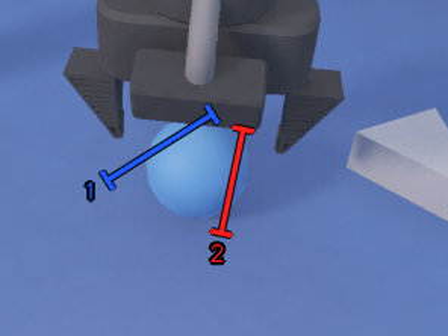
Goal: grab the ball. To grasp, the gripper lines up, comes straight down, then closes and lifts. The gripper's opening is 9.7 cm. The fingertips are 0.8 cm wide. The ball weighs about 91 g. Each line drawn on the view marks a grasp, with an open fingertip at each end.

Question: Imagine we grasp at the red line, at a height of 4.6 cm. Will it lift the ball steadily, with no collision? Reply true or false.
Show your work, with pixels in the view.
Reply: Open fingertips: (221, 233) and (243, 129)
Way in: clear.
The fingers overlap it by 1.3 cm from their tips.
They only catch its edge, so the first finger pushes it aside.
Answer: false
